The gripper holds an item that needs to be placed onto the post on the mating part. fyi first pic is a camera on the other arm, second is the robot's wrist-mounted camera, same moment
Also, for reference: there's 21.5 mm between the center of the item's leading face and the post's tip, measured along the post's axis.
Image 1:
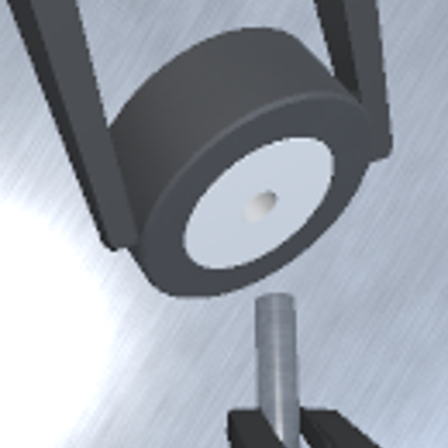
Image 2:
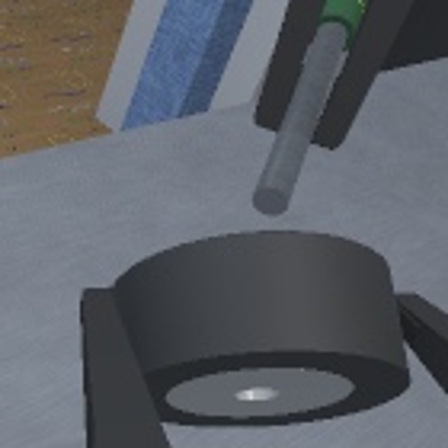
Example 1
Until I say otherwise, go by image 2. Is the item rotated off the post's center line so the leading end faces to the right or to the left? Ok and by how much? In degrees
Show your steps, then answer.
Leading end at (244, 286)
20 mm back along its center line: (256, 386)
If it were straight, that would be at (217, 360)
The difference has a component of 45.9 px to the right
At about 5.71 px/mm, that's 45.9 / 5.71 = 8.0 mm
Its back end leans asin(8.0 / 20) = 24° that way, so its leading end points to the left
Final answer: Left, 24°
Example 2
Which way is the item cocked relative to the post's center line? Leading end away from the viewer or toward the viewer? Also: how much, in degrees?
Toward, 21°
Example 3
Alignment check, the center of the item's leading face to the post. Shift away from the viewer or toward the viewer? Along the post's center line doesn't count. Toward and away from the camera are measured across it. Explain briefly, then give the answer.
Image 2: leading end at (244, 286), post at (270, 201)
Image 1: leading end at (259, 207), post at (274, 300)
Let g be the gap along the axis, d the offset away from image 2's camera, and s the offset to the right in image 2
s ≈ 1.0 mm
In image 2 it looks 17.1 mm out along the axis: 0.64 g + 0.76 d = 17.1
In image 1 it looks 18.6 mm out along the axis: 0.93 g - 0.35 d + 0.13 s = 18.6
Solving: g = 21.5 mm, d = 4.4 mm
Final answer: Toward
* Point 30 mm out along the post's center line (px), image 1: (270, 158)
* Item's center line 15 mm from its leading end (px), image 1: (221, 160)
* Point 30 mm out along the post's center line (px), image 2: (233, 300)
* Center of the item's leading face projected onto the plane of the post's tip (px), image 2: (269, 218)
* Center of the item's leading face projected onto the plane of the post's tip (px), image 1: (262, 308)
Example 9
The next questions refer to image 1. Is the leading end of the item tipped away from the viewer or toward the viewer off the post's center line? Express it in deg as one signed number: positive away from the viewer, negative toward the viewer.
-11
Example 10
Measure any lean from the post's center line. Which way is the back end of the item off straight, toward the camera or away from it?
Away from the camera, by 11°.
